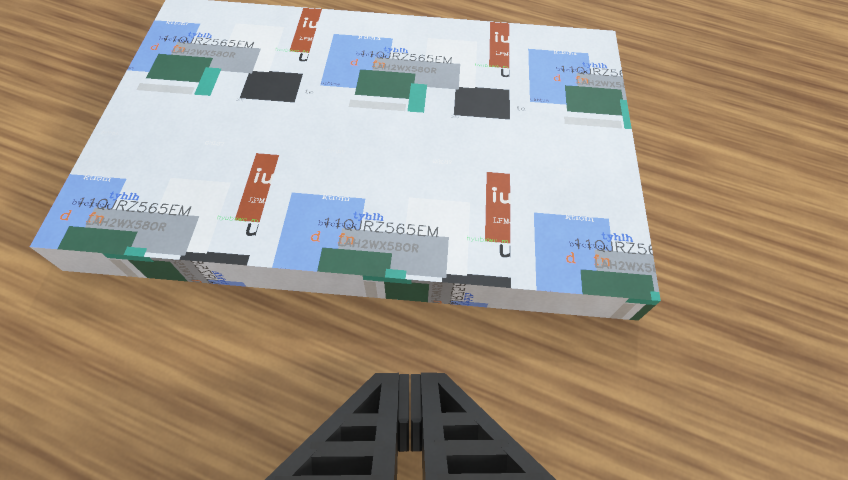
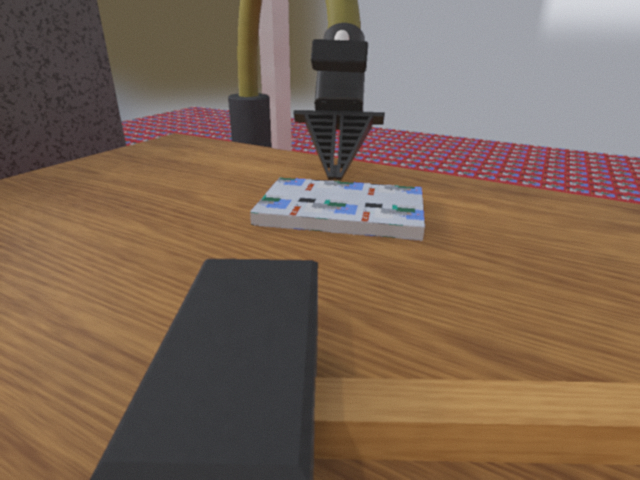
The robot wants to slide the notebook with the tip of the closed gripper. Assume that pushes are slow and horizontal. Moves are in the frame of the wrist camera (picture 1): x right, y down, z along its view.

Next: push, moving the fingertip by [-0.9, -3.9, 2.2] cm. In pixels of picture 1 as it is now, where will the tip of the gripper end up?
[377, 212]

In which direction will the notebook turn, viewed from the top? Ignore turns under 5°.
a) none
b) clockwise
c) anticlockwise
a
